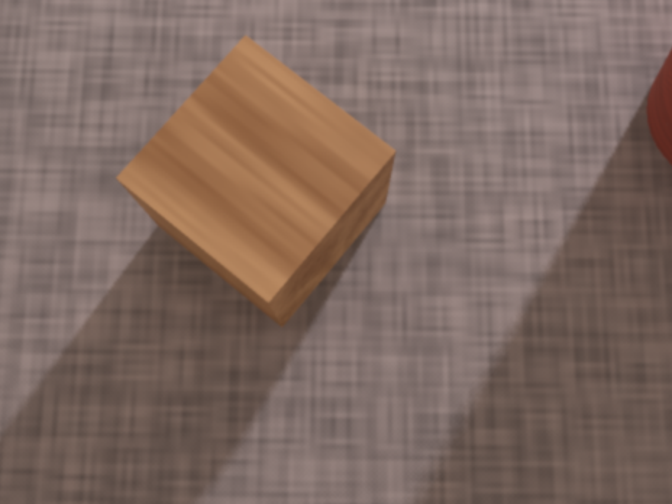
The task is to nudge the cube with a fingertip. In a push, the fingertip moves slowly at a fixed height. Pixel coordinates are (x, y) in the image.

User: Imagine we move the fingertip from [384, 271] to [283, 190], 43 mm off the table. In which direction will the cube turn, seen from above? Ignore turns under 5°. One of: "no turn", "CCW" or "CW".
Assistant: no turn
